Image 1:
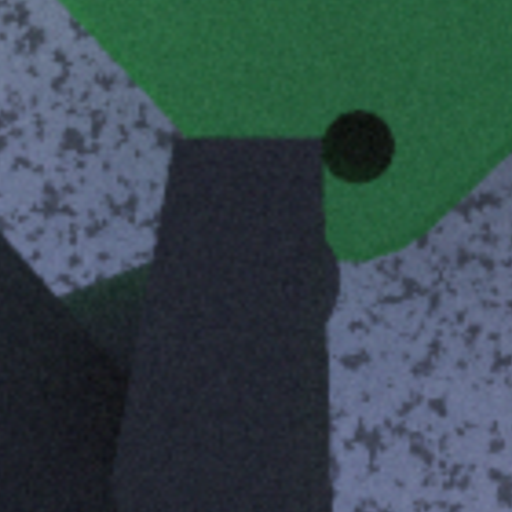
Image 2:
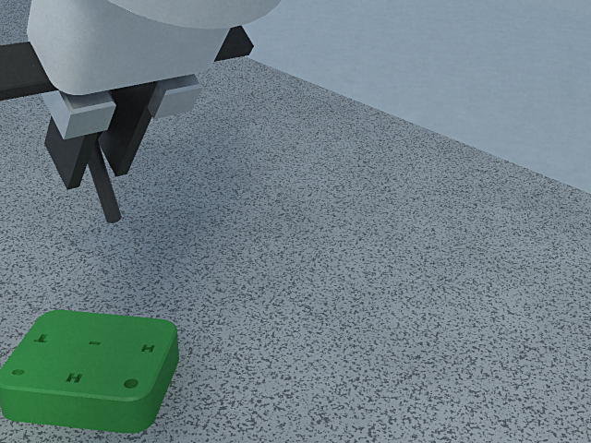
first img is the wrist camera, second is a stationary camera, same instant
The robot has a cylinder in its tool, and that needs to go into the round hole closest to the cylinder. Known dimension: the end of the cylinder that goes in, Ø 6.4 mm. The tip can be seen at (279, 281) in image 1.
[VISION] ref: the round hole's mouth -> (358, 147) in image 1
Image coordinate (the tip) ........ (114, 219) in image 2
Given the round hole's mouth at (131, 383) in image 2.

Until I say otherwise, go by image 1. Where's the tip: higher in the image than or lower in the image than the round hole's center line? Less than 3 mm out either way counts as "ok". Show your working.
Tip at (279, 281), round hole at (358, 147)
Gap along the axis ≈ 86.8 mm
Pushed straight in, it lands at (358, 145)
Its miss has a component of 1.3 px toward the top of the picture
Scale that way ≈ 11.0 px/mm
Offset = 1.3 / 11.0 = 0.1 mm
So: ok
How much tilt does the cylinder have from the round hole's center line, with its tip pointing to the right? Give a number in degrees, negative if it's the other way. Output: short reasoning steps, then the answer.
Tip at (279, 281)
30 mm back along its center line: (51, 395)
If it were straight, that would be at (209, 402)
The difference has a component of 159.8 px to the left
At about 28.81 px/mm, that's 159.8 / 28.81 = 5.5 mm
Its rear end leans asin(5.5 / 30) = 11° that way, so its tip points to the right
So: 11
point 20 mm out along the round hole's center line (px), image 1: (347, 166)
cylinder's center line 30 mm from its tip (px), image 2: (93, 156)
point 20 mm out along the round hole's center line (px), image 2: (127, 349)
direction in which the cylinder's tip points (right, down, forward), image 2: [0.12, 0.82, 0.55]
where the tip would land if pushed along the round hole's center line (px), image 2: (131, 383)
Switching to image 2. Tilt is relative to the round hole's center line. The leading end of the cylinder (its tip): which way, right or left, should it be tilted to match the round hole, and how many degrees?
Left, 10°
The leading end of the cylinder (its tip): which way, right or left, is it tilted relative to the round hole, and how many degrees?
Right, 10°
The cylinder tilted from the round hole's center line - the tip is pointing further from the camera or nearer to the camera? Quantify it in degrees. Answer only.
further, 4°
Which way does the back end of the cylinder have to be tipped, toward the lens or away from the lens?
Away from the lens
